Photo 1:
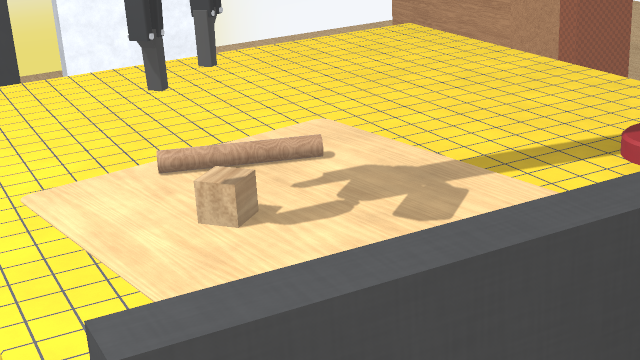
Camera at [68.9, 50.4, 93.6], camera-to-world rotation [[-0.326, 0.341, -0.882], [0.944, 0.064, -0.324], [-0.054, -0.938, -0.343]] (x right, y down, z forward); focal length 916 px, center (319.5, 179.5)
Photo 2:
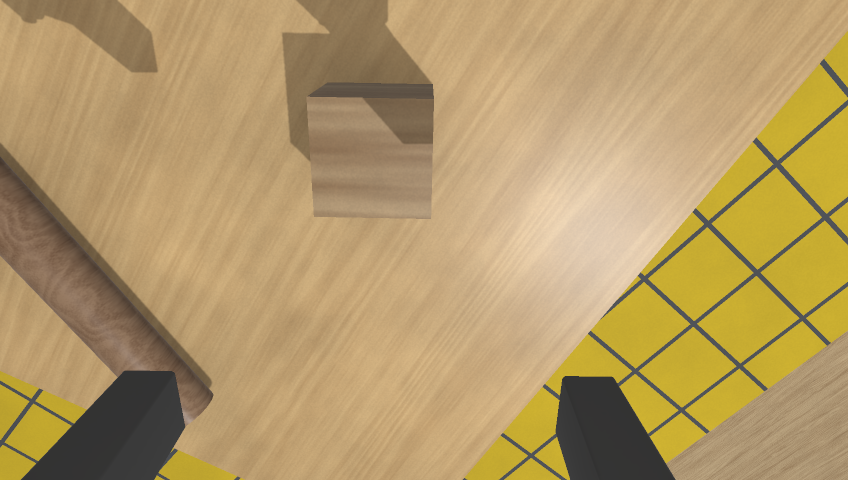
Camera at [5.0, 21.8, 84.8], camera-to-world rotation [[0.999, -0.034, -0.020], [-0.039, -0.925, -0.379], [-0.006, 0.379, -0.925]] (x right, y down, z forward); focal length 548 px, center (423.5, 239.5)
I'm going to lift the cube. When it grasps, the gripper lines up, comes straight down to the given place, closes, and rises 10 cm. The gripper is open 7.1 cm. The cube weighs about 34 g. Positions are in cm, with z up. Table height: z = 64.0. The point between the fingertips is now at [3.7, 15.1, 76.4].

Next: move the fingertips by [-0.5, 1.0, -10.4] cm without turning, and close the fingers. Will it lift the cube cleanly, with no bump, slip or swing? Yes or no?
Yes

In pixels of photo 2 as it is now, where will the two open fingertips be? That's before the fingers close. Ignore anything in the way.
[282, 188] and [481, 191]
